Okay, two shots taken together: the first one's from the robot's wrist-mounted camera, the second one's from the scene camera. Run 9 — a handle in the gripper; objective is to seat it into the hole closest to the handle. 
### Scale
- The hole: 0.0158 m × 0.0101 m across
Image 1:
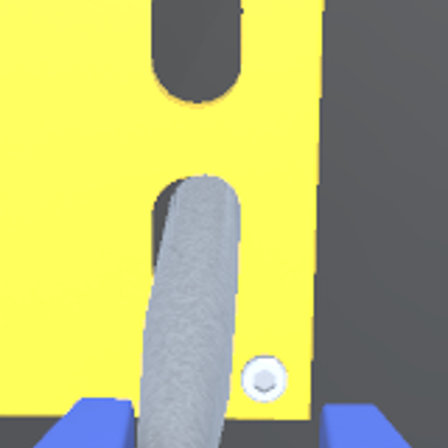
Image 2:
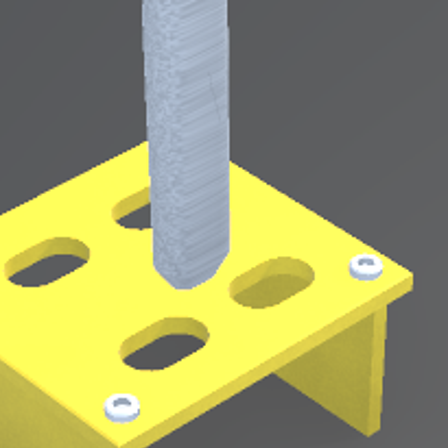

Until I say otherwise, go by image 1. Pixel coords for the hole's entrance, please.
[194, 244]
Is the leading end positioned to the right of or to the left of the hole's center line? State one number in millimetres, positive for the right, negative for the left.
1.5
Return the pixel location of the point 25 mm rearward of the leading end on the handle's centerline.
[196, 290]
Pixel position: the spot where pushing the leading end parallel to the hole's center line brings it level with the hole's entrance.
[208, 202]
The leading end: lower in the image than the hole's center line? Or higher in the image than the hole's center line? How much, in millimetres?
4.9 mm higher
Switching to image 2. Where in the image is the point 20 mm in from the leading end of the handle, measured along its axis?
[189, 167]
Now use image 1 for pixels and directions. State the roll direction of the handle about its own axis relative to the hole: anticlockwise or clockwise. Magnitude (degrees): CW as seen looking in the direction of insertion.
1 degree clockwise
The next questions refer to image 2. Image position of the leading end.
[192, 277]
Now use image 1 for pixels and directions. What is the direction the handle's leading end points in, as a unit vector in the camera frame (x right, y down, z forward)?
[0.03, -0.41, 0.91]
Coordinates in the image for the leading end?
[205, 226]
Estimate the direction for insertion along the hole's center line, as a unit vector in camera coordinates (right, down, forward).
[0.02, -0.41, 0.91]
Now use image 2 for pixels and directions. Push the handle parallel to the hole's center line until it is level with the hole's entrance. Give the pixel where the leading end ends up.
[193, 334]
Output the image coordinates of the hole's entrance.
[164, 343]
